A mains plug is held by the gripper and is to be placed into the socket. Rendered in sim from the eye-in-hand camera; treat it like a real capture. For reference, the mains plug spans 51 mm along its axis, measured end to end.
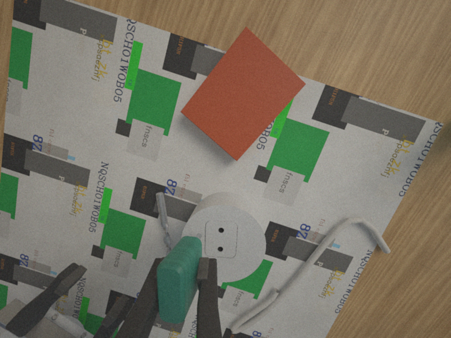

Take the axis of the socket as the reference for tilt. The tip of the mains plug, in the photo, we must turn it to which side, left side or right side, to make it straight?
left
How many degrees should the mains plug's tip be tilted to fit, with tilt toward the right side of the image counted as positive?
-8°
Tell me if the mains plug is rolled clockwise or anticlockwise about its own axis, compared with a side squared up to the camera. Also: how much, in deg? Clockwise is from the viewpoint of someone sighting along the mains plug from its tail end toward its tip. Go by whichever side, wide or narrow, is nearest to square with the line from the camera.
29 degrees anticlockwise
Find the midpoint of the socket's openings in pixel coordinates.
(220, 239)
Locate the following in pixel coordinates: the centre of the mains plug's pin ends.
(199, 245)
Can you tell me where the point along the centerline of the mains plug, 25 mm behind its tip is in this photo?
(187, 265)
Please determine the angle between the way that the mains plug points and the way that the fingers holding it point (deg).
25
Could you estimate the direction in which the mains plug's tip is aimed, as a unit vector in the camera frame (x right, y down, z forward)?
[0.18, -0.11, 0.98]
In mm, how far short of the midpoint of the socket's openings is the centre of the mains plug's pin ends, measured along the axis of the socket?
10.8 mm
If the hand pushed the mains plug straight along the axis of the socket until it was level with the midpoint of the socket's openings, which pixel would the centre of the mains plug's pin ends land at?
(202, 238)
